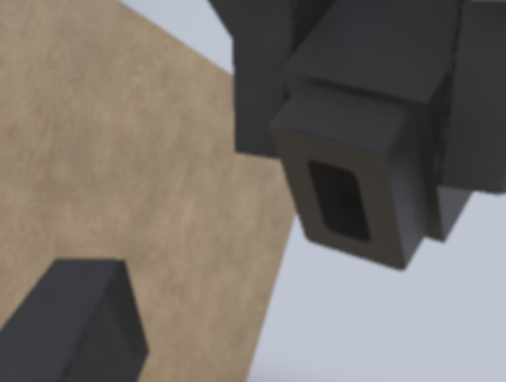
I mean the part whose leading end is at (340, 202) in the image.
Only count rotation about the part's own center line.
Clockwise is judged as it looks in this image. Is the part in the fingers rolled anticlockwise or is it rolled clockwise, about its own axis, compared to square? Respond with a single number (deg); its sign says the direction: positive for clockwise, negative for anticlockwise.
5
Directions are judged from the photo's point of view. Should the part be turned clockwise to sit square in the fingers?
No
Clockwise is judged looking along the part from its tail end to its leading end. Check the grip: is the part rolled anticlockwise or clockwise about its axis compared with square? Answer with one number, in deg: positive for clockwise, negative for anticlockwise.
-5
